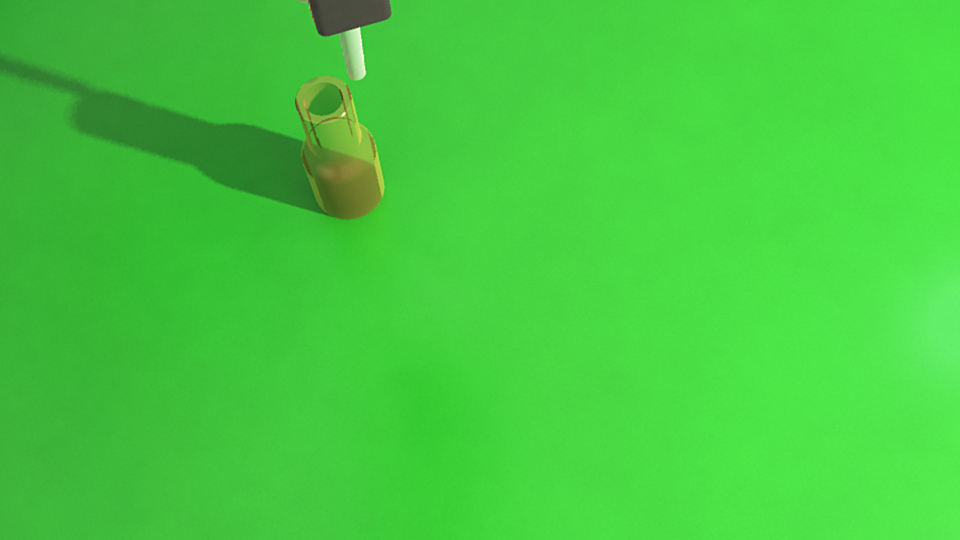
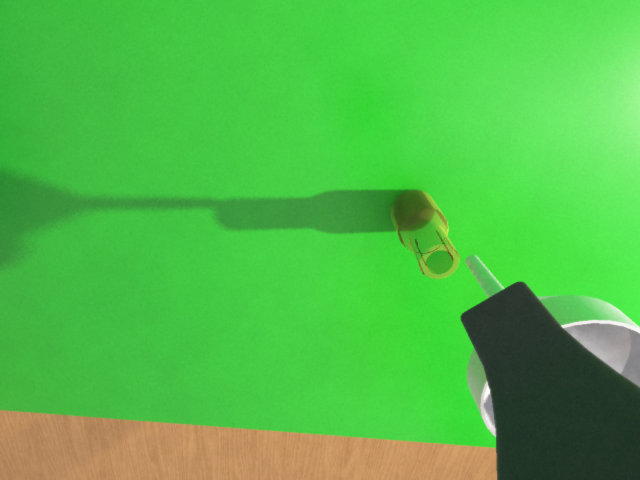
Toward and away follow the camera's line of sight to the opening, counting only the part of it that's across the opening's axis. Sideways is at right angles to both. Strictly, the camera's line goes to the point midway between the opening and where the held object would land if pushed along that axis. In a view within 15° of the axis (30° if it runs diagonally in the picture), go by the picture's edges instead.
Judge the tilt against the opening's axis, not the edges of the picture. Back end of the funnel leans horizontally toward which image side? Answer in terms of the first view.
Right

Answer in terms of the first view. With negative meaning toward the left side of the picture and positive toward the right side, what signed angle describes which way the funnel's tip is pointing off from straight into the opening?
-2°

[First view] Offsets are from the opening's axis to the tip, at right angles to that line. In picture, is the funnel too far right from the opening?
Yes

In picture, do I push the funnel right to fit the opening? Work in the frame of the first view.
No

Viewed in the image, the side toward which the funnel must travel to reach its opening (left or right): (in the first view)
Left
